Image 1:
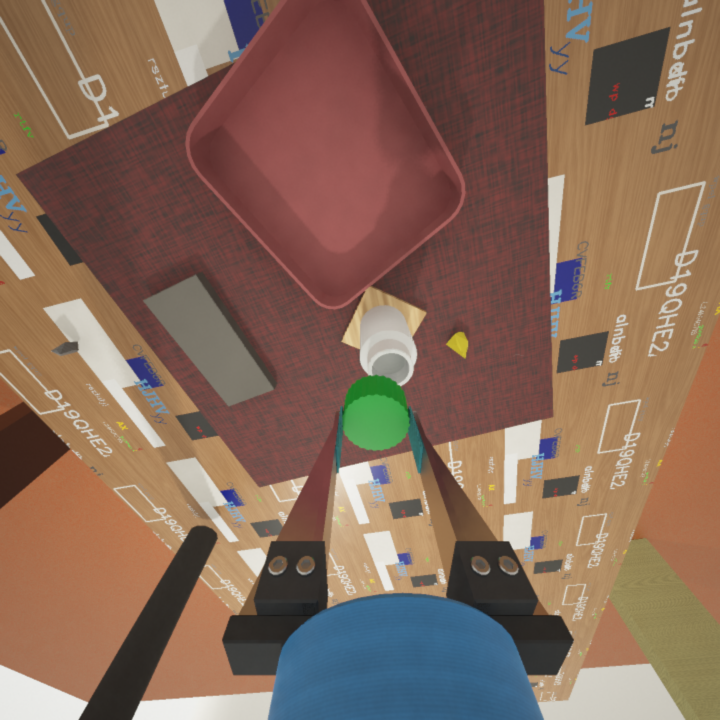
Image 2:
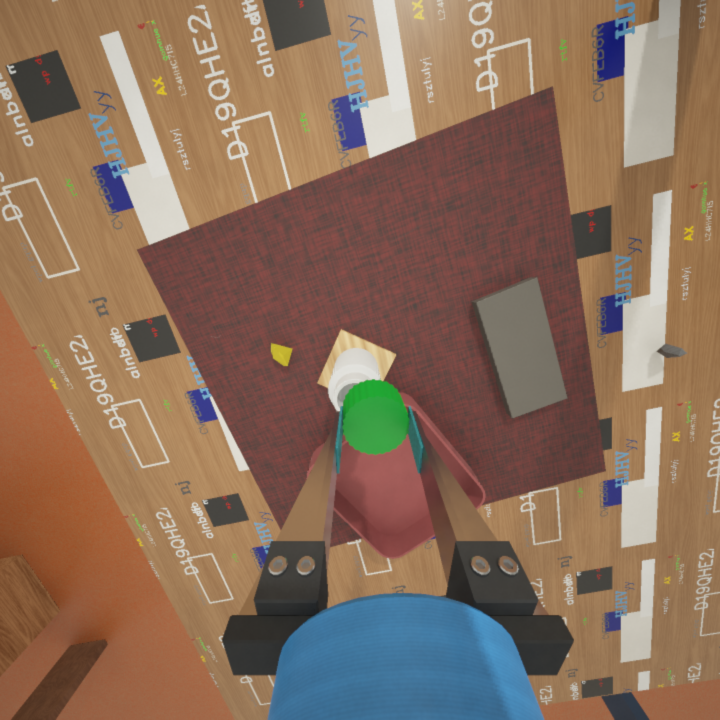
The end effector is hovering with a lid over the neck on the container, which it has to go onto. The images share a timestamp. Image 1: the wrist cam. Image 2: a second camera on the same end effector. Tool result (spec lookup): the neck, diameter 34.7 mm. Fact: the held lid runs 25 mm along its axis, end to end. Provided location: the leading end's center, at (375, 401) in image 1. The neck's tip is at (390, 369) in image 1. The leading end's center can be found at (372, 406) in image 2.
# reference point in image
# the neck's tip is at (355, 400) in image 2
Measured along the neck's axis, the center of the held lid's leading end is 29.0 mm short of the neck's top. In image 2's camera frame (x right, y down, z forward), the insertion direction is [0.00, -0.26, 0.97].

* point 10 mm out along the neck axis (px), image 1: (391, 376)
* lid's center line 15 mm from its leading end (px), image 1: (375, 414)
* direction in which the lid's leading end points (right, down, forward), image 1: [0.05, -0.41, 0.91]
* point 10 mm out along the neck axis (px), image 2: (354, 405)
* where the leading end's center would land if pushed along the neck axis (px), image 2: (371, 390)
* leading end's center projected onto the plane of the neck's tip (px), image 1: (373, 378)
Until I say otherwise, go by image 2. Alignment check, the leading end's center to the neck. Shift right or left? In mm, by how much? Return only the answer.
12.7 mm left
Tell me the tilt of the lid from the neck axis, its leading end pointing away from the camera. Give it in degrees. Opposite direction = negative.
-5
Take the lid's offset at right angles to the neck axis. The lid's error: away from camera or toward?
Toward the camera.
